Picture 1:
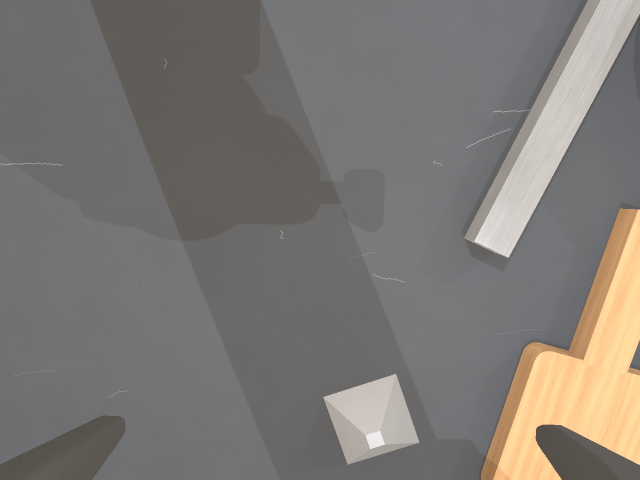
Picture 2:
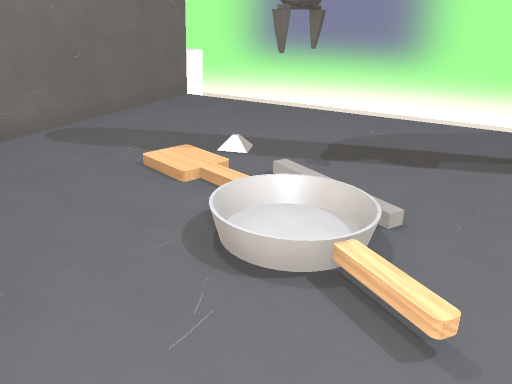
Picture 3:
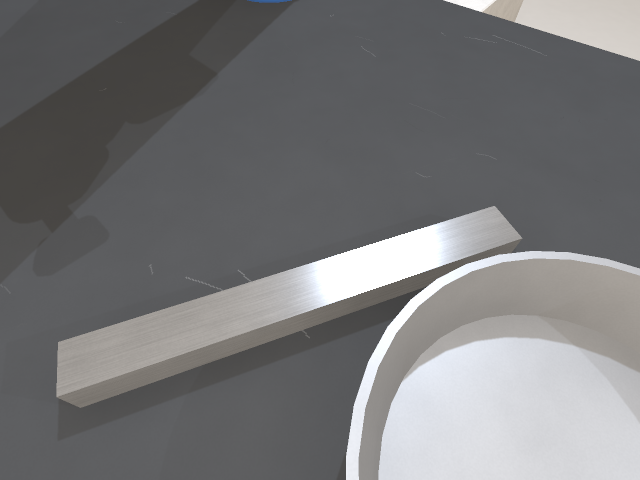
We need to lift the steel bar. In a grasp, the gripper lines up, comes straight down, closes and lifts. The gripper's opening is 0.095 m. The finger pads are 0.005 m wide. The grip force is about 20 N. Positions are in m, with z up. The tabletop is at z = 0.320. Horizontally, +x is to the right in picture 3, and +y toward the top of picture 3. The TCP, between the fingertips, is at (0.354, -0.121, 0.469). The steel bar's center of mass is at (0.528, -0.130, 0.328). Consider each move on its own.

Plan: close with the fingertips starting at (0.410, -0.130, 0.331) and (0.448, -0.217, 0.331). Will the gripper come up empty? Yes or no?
Yes

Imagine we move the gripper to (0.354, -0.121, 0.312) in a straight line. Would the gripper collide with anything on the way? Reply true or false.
true

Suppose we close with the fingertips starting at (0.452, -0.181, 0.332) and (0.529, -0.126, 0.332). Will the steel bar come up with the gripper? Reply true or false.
false

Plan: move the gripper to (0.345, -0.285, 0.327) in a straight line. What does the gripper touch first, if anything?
The cutting board

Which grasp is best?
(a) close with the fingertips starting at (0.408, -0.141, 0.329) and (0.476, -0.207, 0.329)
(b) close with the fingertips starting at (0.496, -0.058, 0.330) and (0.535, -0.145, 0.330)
(b)

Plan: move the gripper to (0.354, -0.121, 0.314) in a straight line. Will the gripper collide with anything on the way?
Yes.
